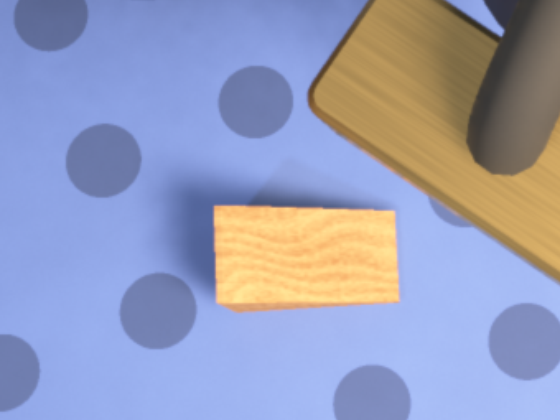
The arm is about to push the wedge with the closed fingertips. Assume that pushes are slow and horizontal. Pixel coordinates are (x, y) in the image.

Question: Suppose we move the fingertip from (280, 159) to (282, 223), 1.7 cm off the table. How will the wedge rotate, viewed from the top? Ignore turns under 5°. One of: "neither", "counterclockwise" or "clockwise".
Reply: neither
